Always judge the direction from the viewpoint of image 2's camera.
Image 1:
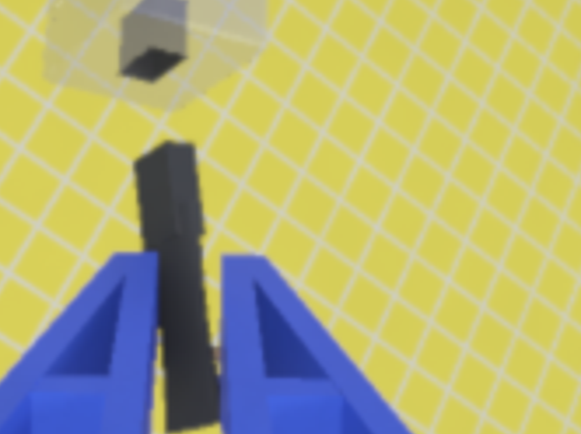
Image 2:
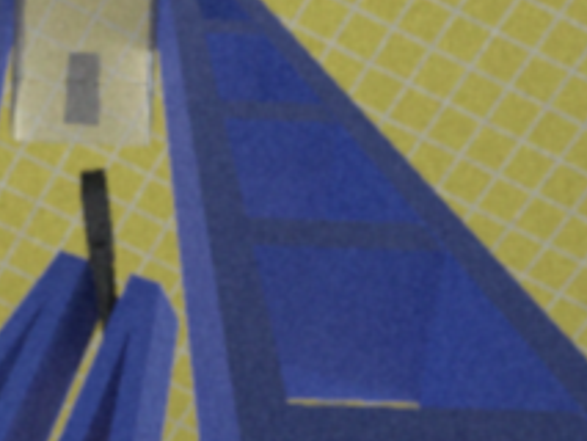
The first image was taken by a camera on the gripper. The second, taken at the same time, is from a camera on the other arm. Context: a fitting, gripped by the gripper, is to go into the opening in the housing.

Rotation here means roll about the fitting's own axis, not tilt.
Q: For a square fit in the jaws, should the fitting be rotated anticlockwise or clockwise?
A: Clockwise
